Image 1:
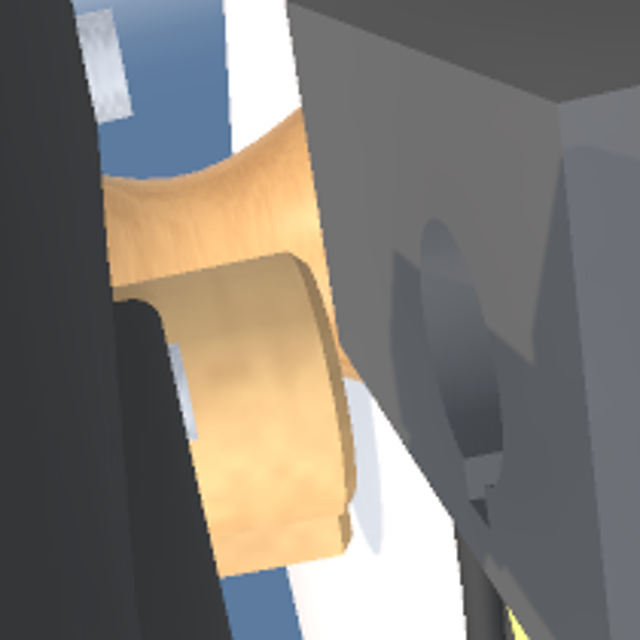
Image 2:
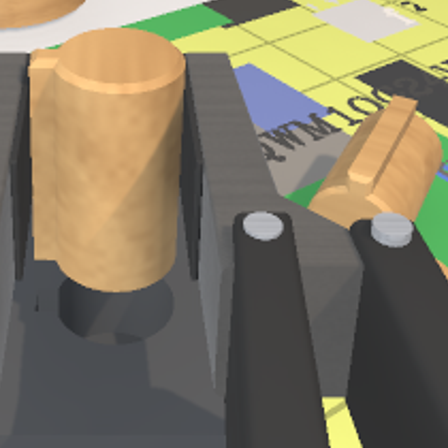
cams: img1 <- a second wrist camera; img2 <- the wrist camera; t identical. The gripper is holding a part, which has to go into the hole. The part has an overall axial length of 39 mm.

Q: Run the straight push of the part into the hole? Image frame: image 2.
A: Yes. It's lined up and straight, so push it straight in.
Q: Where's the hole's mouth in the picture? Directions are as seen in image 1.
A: (458, 353)
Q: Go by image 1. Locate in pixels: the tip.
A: (326, 379)
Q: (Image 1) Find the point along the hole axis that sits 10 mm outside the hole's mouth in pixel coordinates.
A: (328, 379)
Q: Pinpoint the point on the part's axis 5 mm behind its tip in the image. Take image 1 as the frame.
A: (262, 392)
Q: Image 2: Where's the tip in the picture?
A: (115, 254)
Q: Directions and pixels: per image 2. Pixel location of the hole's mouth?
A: (114, 300)
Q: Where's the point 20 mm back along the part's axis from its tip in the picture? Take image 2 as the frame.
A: (116, 157)
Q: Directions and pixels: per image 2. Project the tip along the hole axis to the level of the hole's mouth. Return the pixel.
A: (114, 300)
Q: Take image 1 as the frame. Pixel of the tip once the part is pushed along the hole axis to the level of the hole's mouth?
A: (458, 353)
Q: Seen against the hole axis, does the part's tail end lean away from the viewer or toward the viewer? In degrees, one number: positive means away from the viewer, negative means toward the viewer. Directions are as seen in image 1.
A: -1
